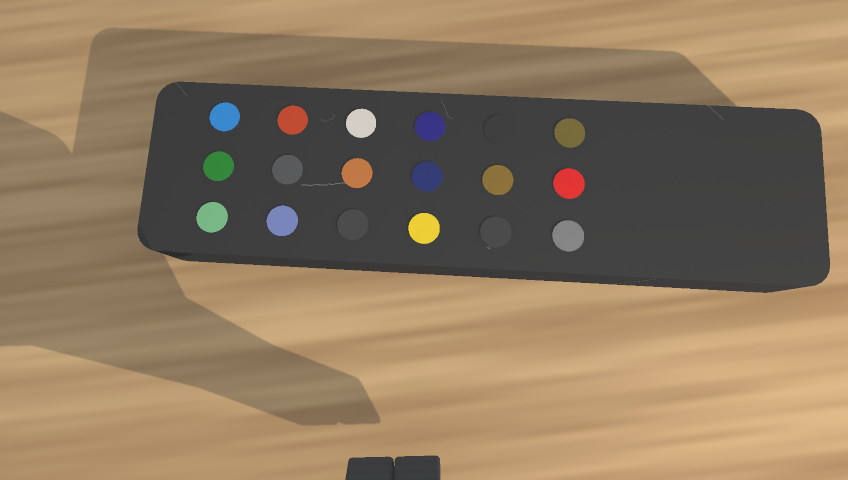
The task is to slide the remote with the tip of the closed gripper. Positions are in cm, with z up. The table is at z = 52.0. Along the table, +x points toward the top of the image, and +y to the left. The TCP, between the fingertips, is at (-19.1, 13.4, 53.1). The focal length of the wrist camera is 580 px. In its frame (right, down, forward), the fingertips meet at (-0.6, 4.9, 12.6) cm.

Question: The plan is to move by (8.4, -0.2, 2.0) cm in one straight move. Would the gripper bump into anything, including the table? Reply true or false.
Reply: false
